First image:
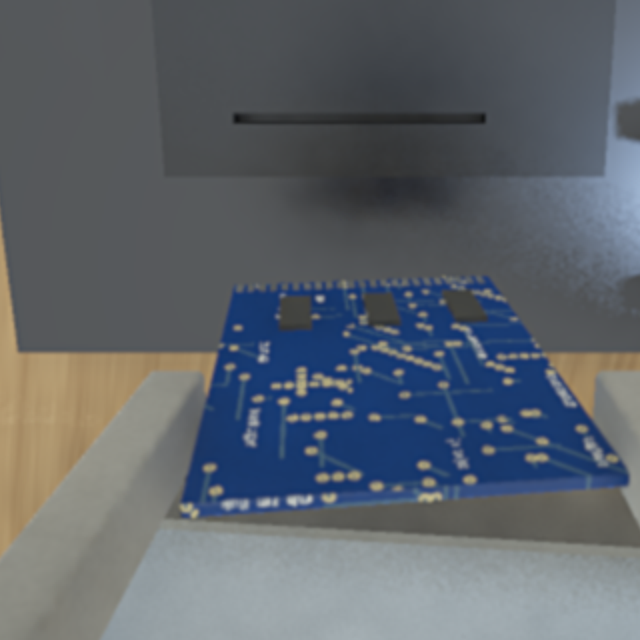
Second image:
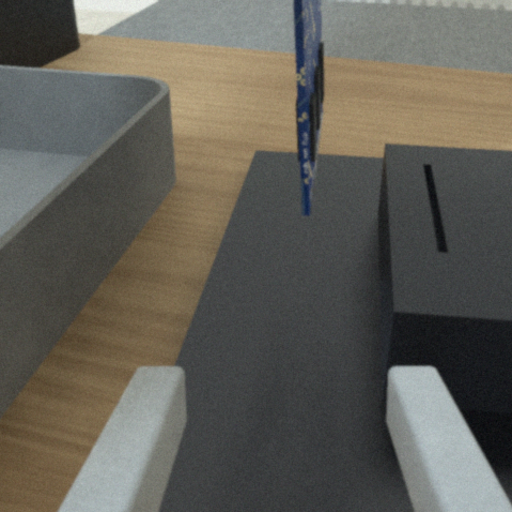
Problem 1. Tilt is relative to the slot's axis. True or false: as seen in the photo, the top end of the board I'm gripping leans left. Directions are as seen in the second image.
True

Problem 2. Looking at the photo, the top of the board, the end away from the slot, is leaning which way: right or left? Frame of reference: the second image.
left

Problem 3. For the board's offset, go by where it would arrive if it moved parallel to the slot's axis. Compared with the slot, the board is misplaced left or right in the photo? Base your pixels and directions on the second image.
Left

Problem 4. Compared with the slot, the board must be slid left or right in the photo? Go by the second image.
Right

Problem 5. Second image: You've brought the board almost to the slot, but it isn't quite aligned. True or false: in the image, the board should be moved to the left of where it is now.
False

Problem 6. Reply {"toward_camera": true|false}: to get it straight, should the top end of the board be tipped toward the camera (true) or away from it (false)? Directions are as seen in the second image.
{"toward_camera": false}
